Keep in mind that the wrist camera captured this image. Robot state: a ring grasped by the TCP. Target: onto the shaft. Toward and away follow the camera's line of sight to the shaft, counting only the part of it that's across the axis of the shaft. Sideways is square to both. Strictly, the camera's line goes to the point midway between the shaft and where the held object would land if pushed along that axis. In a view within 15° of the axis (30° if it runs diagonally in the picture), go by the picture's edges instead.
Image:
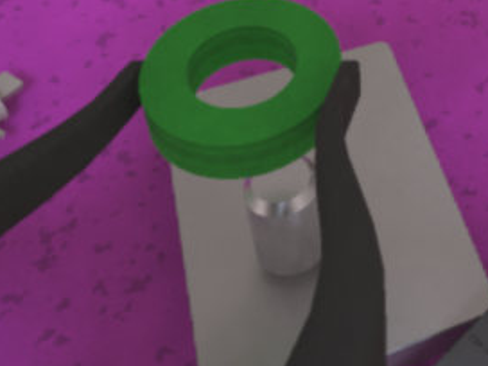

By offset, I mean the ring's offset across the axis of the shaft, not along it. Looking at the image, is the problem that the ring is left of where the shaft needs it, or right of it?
It's left of it.

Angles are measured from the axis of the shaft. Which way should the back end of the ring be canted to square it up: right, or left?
It should be canted left.

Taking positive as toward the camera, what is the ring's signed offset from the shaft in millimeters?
+2 mm

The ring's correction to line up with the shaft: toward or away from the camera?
Away

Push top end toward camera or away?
away

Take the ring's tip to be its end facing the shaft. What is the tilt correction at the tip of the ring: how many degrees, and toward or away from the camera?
2° toward the camera
